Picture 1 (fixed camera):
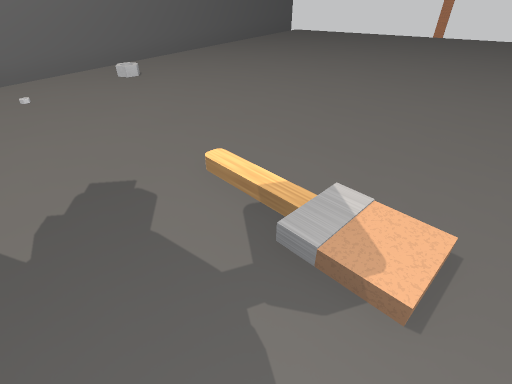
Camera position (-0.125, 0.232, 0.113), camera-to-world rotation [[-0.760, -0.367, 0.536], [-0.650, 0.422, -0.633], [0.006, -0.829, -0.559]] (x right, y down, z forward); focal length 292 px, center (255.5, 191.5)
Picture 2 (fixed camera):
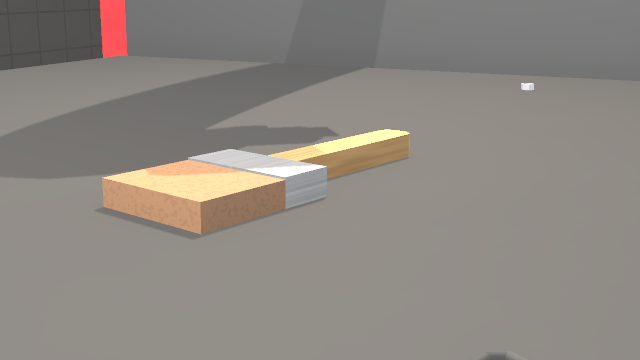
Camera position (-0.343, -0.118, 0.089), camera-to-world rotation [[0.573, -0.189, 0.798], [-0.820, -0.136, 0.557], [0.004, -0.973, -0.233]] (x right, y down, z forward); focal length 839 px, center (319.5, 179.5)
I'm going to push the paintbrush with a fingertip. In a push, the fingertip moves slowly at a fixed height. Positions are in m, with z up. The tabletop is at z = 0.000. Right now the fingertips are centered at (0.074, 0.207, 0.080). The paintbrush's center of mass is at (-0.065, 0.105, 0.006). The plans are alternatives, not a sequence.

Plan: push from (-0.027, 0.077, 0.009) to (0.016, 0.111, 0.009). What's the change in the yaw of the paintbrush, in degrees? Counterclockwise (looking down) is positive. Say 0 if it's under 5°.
16

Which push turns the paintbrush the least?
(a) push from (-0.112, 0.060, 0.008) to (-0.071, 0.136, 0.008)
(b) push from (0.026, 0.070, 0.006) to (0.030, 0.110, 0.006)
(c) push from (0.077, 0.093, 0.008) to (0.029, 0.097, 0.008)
(c)

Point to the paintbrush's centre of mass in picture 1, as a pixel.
(317, 214)

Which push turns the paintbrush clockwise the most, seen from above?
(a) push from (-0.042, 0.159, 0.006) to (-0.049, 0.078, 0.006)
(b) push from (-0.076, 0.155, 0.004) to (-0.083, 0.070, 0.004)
(a)

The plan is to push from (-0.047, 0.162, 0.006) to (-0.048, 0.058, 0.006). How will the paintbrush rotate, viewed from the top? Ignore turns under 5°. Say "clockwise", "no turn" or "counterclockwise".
clockwise

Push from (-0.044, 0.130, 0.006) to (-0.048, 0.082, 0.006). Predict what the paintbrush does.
It slides, and turns clockwise by about 30° (seen from above).

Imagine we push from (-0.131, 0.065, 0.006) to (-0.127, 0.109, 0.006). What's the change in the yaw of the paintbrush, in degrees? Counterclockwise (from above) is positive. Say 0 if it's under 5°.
-18

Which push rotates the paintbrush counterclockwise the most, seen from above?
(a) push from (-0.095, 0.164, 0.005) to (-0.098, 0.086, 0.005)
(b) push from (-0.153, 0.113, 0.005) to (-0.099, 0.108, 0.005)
(a)

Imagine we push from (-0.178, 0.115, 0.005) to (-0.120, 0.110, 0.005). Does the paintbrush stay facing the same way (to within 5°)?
Yes

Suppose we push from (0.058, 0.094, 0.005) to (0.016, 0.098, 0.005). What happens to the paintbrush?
It slides along with almost no turn.

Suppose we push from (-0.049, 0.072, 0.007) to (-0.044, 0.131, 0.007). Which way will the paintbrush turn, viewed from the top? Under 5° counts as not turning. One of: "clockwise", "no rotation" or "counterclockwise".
counterclockwise

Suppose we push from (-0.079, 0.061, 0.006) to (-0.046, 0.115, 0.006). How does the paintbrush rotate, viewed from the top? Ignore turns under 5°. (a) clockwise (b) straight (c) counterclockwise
c
